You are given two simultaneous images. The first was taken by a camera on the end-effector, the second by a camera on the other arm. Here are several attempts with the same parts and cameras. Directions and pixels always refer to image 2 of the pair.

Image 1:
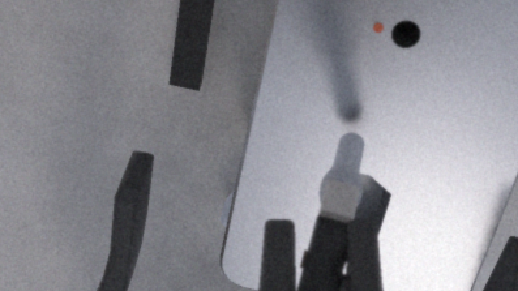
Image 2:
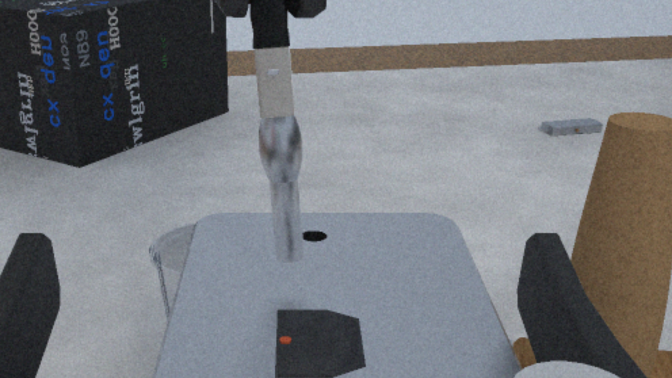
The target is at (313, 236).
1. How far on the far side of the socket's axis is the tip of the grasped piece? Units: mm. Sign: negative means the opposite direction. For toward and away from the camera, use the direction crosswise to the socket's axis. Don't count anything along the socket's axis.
-23.8
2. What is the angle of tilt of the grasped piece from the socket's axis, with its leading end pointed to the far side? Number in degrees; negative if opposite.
-2
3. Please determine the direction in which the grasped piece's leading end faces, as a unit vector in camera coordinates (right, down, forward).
[0.08, 0.93, 0.35]

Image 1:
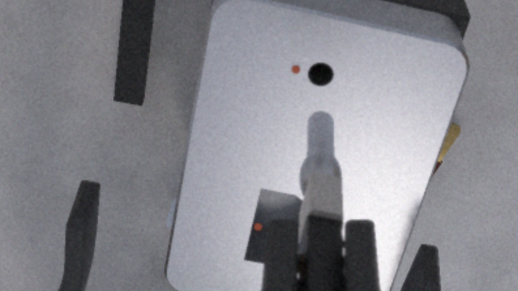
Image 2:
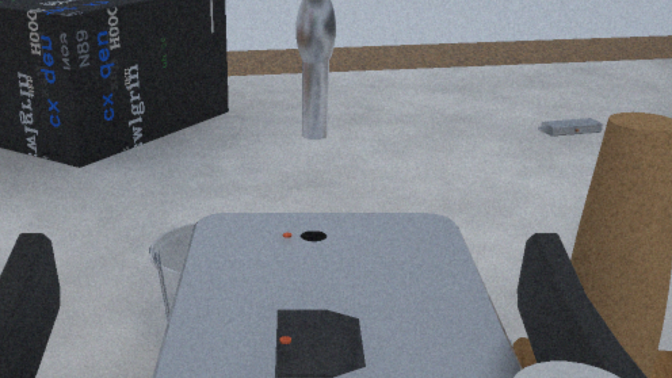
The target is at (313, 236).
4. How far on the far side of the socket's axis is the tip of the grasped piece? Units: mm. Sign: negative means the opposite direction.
0.0
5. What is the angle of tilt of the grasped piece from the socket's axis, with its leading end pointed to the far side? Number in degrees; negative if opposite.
0
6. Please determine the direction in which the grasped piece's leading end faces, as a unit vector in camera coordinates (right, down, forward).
[0.00, 0.92, 0.39]

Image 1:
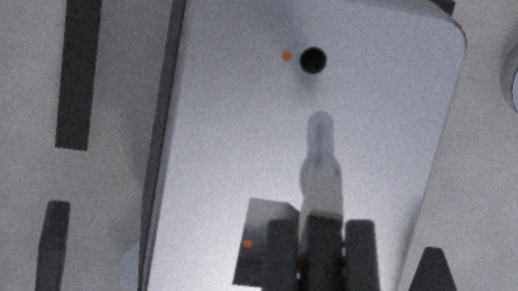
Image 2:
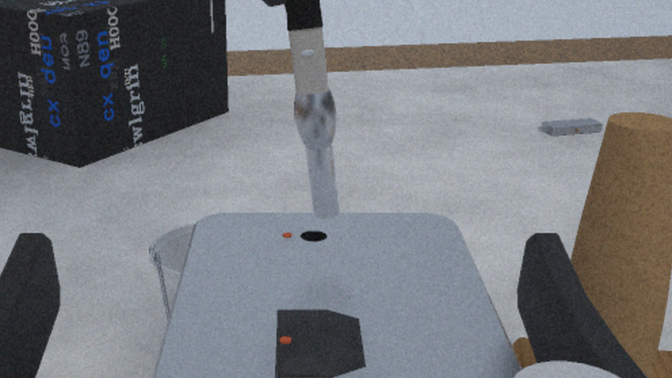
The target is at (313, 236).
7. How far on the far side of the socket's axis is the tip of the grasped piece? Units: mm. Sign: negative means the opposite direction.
-9.9
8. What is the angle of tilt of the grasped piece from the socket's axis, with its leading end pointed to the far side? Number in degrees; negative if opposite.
10
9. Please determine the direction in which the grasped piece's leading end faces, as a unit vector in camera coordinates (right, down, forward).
[0.12, 0.84, 0.53]
